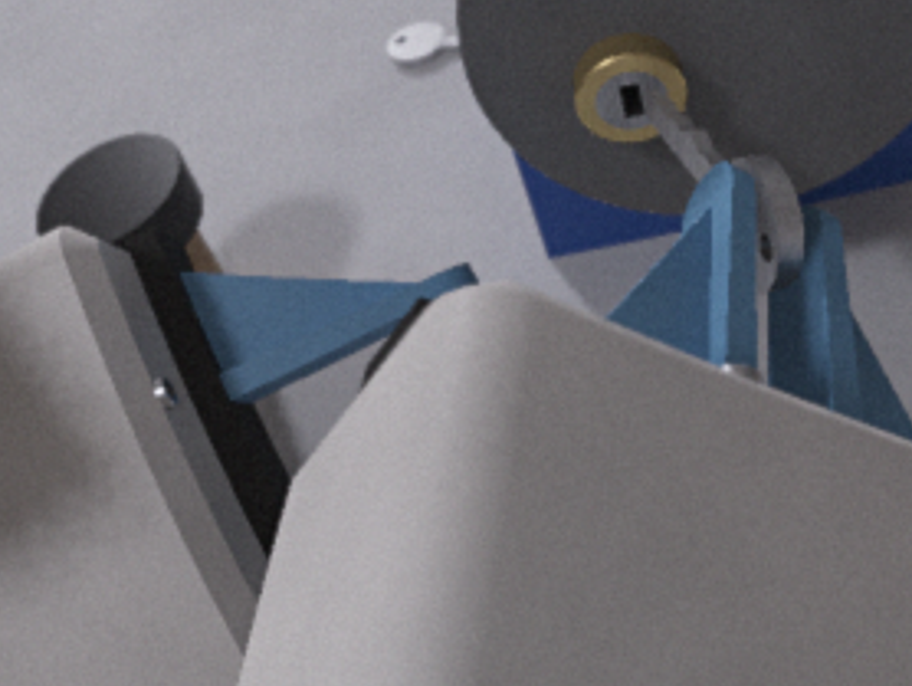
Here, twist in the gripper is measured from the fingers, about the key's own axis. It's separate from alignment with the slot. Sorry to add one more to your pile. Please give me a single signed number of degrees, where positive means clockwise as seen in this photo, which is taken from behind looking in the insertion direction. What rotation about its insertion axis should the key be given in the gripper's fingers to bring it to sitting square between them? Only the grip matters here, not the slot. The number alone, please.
30.1
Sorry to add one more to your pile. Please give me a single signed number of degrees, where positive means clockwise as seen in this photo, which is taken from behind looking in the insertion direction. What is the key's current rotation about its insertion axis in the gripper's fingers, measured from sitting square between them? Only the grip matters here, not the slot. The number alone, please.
-30.1
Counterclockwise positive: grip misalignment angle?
+30.1°
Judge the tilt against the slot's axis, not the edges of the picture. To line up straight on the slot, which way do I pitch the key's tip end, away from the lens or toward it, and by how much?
Toward the lens, 8.4°
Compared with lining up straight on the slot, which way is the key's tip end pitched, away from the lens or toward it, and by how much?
Away from the lens, 8.4°
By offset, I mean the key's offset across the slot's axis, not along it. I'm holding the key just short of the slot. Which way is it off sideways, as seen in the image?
Right.
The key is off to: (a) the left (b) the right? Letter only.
b
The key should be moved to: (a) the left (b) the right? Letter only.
a
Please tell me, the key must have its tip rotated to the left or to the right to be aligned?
To the right.
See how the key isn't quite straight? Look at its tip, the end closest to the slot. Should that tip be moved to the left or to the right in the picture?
Right
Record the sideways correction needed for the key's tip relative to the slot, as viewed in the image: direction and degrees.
Right, 15.1°
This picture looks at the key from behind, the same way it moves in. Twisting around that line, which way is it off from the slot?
Clockwise.
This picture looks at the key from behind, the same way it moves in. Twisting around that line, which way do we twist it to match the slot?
Counterclockwise.
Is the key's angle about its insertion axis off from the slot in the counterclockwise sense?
No.
